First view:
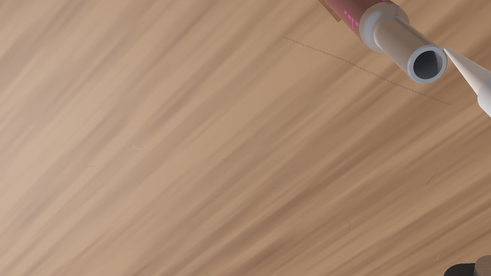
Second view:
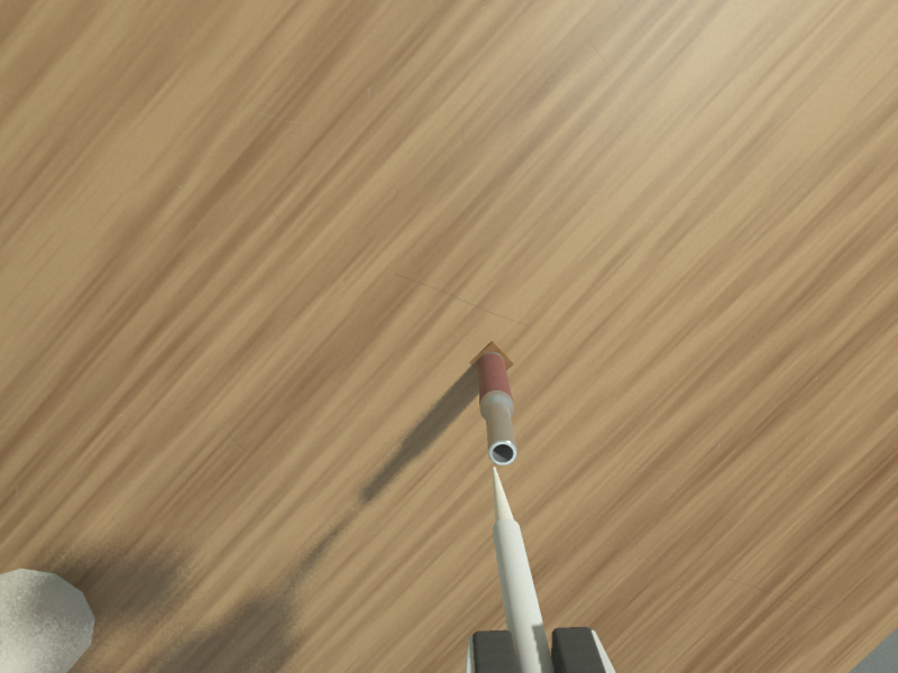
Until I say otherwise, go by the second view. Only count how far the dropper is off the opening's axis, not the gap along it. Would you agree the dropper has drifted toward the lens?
No
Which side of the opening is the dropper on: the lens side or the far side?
the far side
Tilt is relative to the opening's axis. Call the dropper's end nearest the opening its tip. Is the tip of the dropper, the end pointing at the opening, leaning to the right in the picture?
No
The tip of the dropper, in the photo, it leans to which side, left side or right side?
left
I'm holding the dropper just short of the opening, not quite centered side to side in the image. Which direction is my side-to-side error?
Leftward.
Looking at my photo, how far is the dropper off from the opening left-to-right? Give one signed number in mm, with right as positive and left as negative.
-3.6 mm
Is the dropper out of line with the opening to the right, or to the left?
left
